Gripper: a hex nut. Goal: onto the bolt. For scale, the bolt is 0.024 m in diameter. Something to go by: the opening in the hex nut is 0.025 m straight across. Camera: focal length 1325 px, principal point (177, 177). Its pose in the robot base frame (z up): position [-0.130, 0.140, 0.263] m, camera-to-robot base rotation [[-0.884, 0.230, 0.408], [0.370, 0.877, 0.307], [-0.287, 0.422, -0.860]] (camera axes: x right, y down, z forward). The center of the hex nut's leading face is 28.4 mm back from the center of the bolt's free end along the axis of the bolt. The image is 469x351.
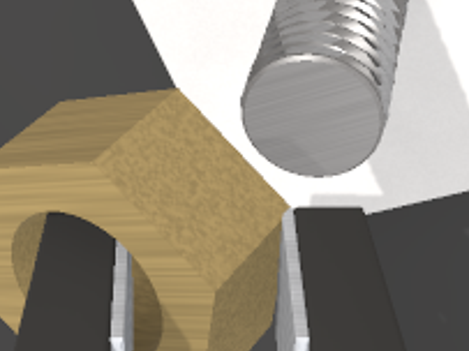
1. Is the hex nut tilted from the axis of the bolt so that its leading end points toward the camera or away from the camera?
Toward
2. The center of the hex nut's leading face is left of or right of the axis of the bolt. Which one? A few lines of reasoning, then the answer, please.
Leading end at (166, 211), bolt at (311, 119)
Gap along the axis ≈ 28.4 mm
Pushed straight on, it lands at (207, 109)
Its miss has a component of 102.0 px left
Scale that way ≈ 6.23 px/mm
Offset = 102.0 / 6.23 = 16.4 mm
Answer: Left
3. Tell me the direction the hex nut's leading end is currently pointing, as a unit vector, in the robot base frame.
[-0.31, -0.03, -0.95]
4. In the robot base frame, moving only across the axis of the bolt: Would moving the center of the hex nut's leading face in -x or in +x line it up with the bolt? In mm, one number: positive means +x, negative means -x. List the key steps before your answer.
Move right ≈ 16.4 mm, along [-0.78, 0.61, -0.10]
Move away from the camera ≈ -4.4 mm, along [0.62, 0.77, -0.13]
x: 16.4 × -0.78 + -4.4 × 0.62 = -15.5 mm
Answer: -15.5
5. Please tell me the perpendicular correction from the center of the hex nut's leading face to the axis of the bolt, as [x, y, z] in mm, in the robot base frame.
[-15.6, 6.6, -1.1]
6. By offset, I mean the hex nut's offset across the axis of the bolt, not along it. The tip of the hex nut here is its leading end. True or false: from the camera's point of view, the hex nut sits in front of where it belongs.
False
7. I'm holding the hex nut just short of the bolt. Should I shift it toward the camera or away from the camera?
I should shift it toward the camera.
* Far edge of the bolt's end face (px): (292, 172)
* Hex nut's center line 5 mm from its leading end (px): (147, 230)
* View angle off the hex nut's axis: 48 deg
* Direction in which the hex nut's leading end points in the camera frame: [0.53, -0.50, 0.68]
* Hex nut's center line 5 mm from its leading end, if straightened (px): (158, 232)
